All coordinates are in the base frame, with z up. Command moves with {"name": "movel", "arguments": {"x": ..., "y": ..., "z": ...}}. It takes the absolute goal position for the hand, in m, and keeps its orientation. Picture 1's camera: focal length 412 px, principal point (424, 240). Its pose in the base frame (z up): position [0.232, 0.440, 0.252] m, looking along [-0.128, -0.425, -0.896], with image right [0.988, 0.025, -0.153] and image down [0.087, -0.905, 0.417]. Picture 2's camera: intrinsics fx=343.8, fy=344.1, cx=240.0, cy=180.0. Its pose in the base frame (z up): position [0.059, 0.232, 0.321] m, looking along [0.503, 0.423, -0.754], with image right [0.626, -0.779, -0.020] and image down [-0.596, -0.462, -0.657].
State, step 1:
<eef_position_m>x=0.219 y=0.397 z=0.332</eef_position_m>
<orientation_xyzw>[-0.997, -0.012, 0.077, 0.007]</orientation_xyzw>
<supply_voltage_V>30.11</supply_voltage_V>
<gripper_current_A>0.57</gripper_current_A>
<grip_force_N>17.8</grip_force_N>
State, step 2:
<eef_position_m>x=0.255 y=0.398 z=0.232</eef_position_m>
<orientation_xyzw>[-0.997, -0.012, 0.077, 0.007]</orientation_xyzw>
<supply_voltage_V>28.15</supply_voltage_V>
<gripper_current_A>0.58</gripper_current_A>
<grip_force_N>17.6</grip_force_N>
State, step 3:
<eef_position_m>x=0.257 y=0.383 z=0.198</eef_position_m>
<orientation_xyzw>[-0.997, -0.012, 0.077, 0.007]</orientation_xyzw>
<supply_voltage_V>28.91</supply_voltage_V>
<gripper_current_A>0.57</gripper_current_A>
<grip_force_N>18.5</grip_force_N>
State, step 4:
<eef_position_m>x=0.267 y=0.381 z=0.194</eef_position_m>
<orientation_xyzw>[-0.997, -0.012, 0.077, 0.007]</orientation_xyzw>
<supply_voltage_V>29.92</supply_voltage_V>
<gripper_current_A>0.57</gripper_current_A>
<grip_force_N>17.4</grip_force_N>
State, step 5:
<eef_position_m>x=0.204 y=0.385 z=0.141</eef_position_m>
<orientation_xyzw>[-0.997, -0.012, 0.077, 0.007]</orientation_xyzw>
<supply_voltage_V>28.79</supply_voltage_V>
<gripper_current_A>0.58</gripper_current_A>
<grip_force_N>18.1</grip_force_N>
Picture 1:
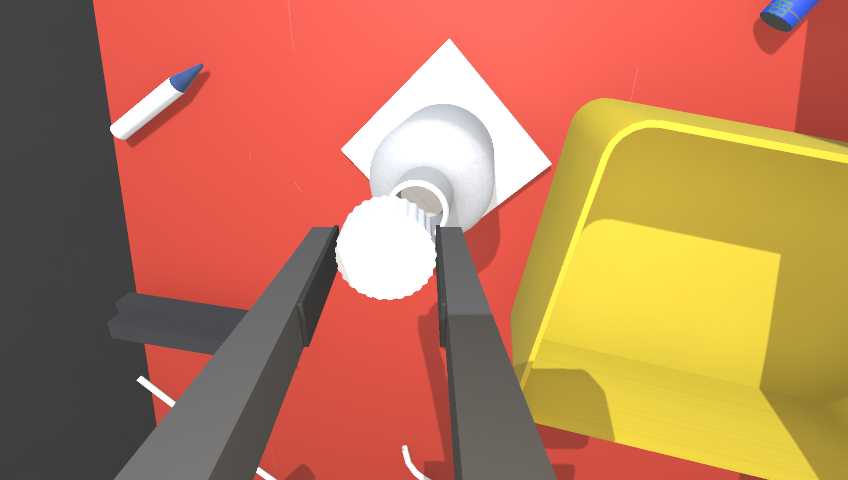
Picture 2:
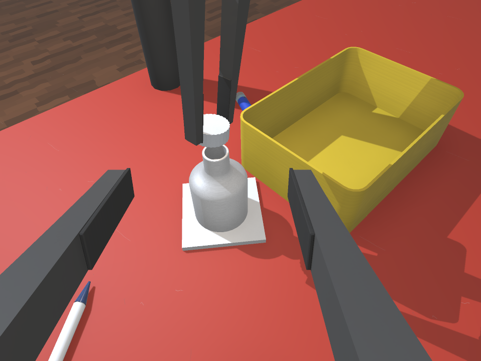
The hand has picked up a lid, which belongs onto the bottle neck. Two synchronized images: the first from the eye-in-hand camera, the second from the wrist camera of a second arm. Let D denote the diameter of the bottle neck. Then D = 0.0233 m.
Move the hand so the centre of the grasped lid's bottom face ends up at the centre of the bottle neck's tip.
{"name": "movel", "arguments": {"x": 0.209, "y": 0.387, "z": 0.119}}
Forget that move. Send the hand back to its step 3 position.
{"name": "movel", "arguments": {"x": 0.257, "y": 0.383, "z": 0.198}}
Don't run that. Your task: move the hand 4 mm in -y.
{"name": "movel", "arguments": {"x": 0.204, "y": 0.381, "z": 0.141}}
